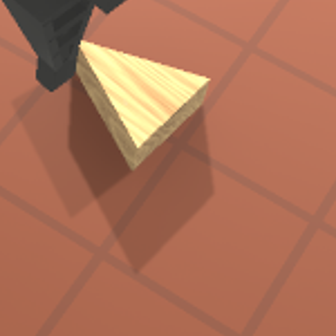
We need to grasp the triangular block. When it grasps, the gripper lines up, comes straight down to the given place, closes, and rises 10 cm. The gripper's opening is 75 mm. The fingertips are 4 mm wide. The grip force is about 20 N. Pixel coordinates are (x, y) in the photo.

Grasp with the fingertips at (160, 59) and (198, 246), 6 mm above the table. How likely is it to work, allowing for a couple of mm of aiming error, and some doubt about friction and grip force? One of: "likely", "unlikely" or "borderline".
borderline
